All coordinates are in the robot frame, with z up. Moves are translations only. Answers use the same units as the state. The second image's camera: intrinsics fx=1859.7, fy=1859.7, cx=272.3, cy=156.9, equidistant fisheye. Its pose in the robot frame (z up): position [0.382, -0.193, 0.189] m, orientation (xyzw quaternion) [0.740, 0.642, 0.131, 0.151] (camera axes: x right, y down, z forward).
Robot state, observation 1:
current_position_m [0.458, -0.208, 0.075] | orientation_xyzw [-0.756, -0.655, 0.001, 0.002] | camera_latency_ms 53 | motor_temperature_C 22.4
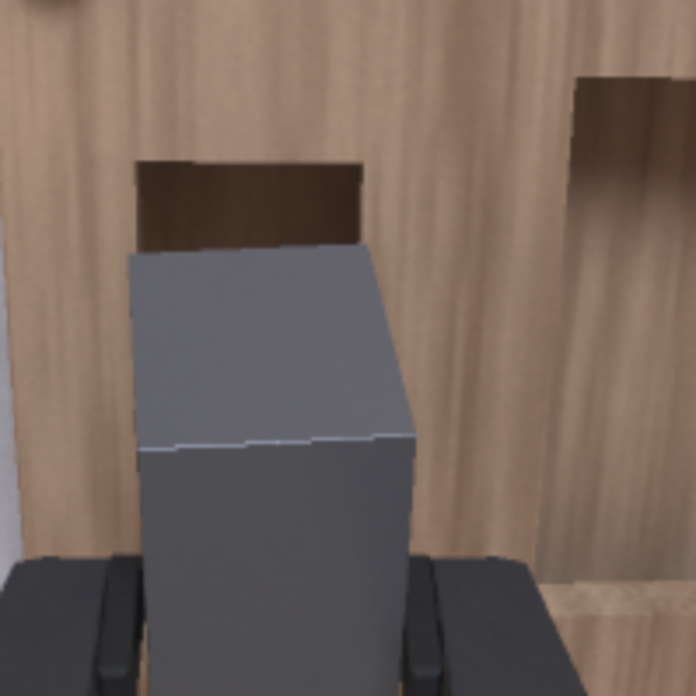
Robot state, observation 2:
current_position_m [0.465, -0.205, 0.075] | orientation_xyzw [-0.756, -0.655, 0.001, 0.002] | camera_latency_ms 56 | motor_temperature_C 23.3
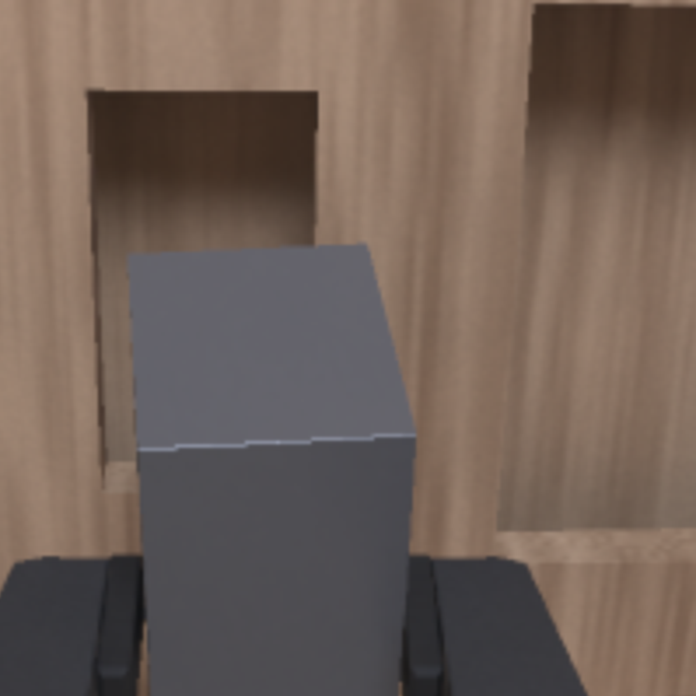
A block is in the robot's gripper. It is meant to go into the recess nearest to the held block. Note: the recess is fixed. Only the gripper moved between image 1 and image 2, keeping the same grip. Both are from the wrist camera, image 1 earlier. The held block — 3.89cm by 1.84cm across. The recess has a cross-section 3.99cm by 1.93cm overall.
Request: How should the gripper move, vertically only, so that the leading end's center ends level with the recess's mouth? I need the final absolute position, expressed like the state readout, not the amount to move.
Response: [0.465, -0.205, 0.061]
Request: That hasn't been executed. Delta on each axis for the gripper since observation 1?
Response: [0.007, 0.003, 0.000]
